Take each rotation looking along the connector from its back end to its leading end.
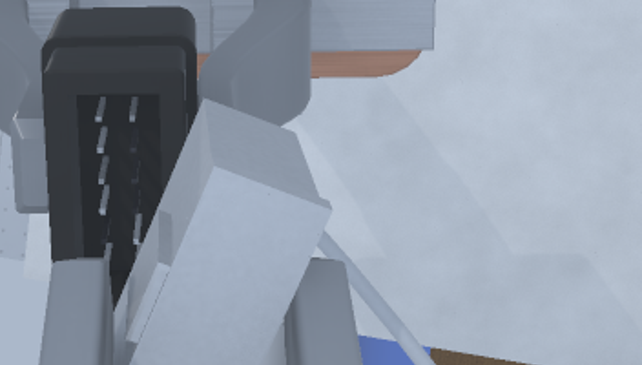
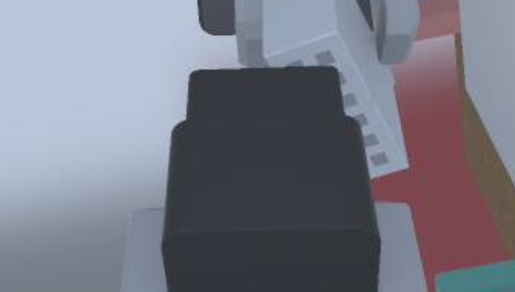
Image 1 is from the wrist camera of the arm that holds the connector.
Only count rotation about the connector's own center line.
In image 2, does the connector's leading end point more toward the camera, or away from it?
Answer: Toward
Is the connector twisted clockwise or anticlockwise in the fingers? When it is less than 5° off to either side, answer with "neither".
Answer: Clockwise
